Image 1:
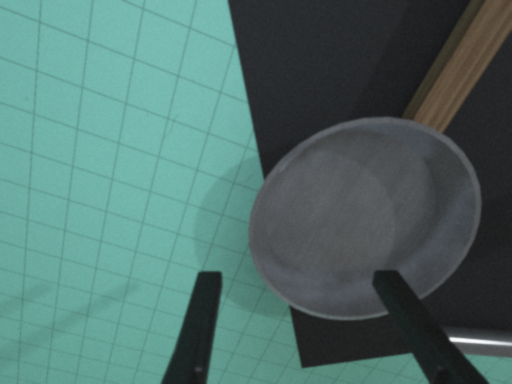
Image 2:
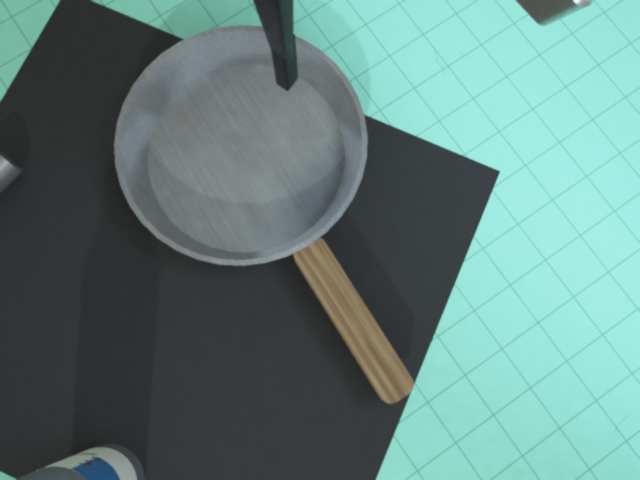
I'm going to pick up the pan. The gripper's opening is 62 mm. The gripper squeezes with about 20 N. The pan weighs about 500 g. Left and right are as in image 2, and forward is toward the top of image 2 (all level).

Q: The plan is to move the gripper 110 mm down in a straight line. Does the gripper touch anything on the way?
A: Yes
